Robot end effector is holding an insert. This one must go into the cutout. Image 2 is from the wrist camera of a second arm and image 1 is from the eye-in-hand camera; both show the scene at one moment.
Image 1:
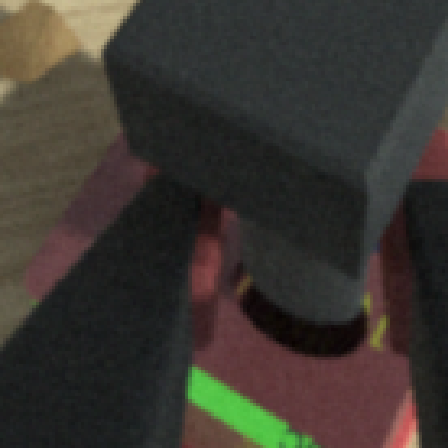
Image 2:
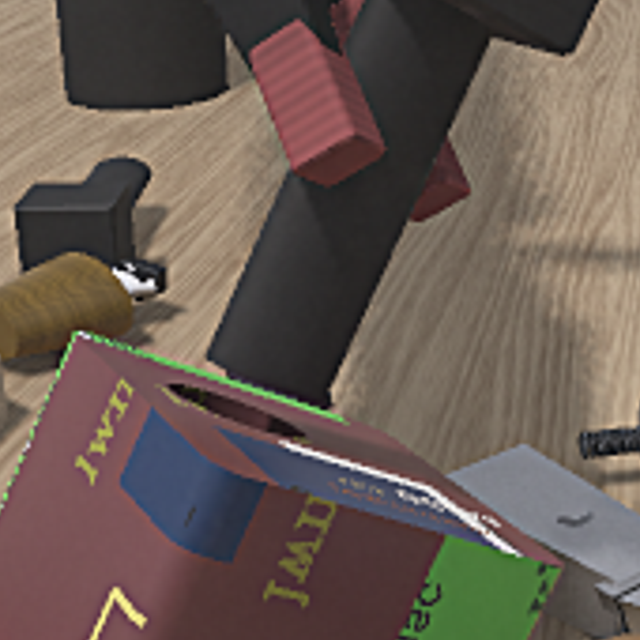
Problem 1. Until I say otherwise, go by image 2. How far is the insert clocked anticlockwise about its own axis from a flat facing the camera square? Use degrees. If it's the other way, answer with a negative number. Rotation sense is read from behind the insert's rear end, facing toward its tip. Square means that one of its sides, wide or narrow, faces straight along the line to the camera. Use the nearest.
33

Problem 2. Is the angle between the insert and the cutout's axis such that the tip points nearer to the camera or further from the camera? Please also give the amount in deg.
0 deg

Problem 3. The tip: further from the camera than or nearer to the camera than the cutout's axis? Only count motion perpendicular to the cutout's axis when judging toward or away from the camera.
nearer

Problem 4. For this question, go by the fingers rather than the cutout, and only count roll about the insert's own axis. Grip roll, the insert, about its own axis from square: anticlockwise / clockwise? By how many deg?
28 deg clockwise
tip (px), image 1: (302, 275)
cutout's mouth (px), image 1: (299, 301)
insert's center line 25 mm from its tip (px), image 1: (302, 217)
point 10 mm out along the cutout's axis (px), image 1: (299, 281)
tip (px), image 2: (265, 379)
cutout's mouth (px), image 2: (238, 411)
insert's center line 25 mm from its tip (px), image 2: (337, 221)
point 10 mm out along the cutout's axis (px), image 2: (266, 349)
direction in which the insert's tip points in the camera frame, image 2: [-0.41, 0.90, 0.12]
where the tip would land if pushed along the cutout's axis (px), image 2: (248, 417)
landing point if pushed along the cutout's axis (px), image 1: (302, 287)
